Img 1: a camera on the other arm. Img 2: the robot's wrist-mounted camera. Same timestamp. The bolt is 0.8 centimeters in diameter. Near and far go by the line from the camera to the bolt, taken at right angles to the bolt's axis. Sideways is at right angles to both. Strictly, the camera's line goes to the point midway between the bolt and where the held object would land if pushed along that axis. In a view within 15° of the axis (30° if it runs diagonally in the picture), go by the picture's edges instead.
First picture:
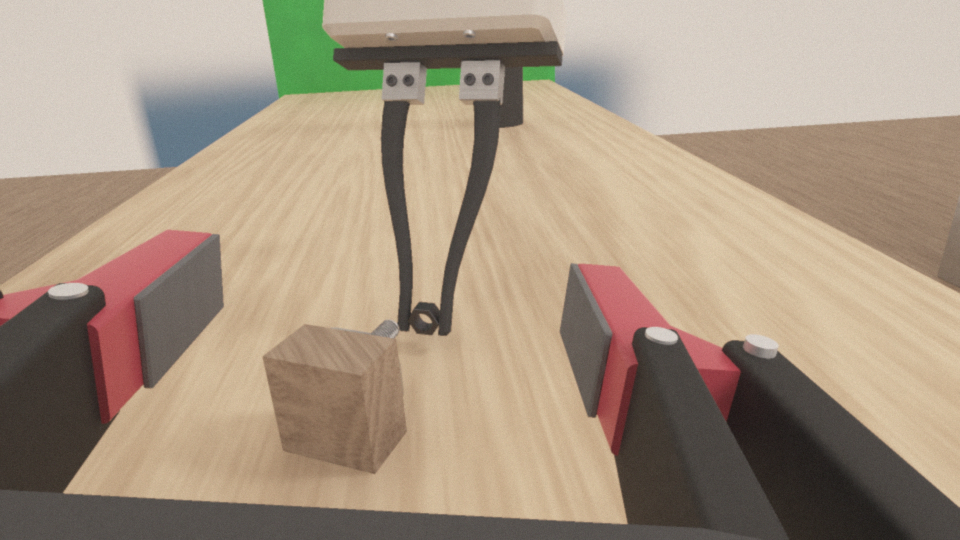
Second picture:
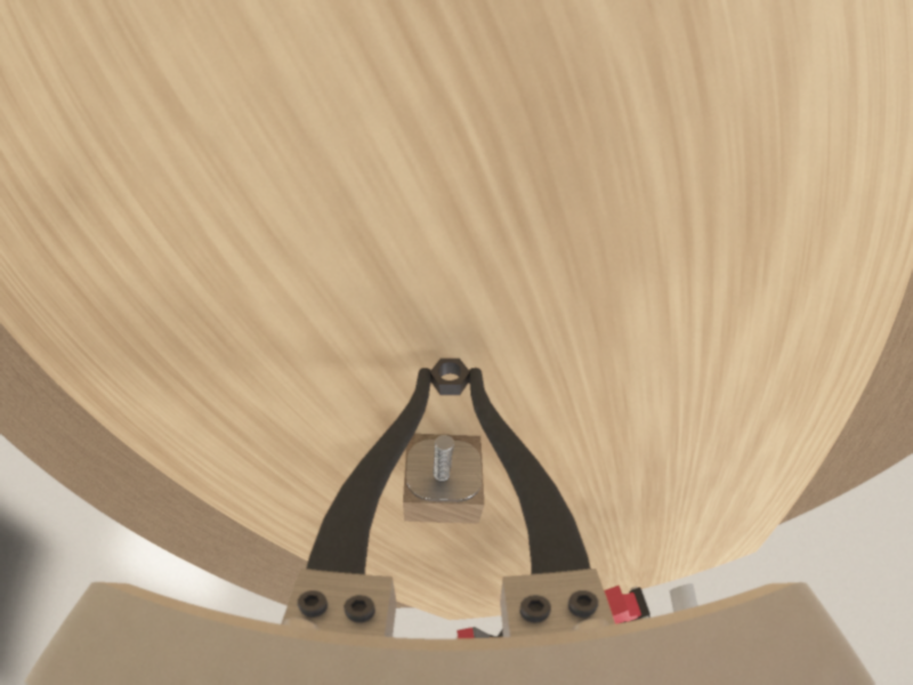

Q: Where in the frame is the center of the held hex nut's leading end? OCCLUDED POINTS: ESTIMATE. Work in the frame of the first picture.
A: (422, 322)

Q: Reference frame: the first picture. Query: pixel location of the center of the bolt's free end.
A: (390, 327)

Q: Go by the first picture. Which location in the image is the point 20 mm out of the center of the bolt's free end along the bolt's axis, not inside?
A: (413, 305)

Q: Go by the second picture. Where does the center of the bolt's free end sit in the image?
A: (444, 442)

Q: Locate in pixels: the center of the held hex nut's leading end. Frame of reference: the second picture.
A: (450, 382)

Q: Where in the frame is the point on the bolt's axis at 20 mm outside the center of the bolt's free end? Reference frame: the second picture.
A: (447, 412)

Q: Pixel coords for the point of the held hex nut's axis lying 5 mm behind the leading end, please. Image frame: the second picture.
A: (449, 374)

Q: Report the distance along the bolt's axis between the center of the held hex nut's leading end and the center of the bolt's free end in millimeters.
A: 25 mm

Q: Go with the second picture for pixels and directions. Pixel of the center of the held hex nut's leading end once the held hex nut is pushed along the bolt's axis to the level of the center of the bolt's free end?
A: (446, 421)

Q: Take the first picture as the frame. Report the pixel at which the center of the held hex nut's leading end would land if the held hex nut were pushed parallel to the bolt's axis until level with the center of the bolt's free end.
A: (395, 351)

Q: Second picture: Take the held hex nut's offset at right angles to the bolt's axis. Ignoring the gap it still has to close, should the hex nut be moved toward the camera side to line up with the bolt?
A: Yes

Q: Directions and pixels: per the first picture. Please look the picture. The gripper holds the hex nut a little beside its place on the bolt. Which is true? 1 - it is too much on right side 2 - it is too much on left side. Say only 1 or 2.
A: 1
